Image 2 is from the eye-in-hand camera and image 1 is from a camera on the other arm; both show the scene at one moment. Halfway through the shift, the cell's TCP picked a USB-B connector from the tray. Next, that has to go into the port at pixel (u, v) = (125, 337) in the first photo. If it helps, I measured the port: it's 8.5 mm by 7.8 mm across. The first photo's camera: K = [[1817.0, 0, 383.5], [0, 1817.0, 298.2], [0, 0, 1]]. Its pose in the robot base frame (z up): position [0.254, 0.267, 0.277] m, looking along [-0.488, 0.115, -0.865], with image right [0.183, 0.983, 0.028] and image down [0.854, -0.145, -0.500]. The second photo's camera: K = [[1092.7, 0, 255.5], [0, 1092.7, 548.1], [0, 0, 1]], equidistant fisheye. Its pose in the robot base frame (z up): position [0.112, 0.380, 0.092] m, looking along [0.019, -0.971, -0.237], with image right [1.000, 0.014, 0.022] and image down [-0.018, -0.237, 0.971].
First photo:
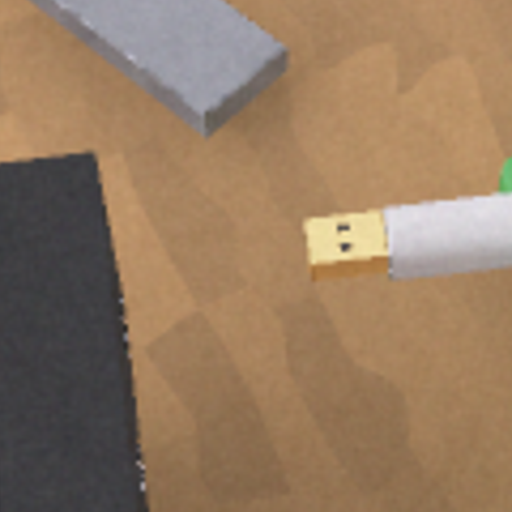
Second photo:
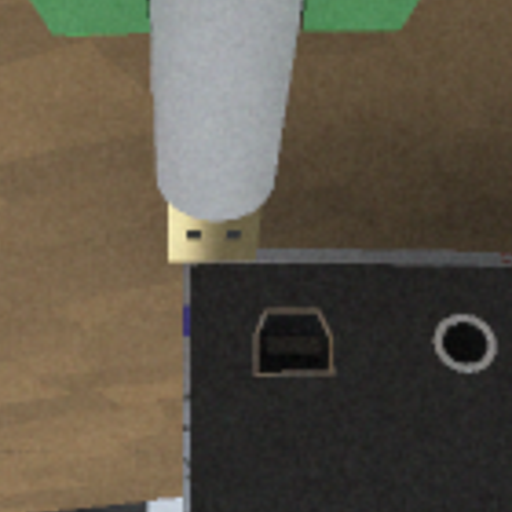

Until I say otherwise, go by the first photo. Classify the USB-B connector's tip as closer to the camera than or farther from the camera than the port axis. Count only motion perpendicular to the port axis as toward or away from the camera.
Farther

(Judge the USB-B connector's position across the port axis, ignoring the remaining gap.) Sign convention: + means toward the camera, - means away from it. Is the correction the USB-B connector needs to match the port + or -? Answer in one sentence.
The correction is +.

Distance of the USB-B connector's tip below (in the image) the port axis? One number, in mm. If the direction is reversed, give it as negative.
-8.8

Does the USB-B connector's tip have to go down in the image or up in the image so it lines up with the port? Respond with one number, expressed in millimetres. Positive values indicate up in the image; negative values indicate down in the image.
-8.8

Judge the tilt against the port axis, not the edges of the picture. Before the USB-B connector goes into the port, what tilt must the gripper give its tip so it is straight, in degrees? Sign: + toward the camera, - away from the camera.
+3°
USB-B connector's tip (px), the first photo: (308, 254)
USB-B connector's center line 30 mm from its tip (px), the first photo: (501, 231)
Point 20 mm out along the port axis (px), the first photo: (258, 319)
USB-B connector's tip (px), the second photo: (211, 229)
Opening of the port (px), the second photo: (293, 342)
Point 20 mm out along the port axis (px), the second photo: (304, 262)
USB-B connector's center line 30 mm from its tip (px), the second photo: (223, 31)
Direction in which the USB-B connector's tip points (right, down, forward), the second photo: [-0.06, 0.21, 0.98]
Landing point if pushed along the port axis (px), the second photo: (213, 352)
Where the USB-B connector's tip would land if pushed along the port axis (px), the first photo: (118, 279)

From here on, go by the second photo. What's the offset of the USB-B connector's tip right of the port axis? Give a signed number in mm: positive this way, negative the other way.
-9.4
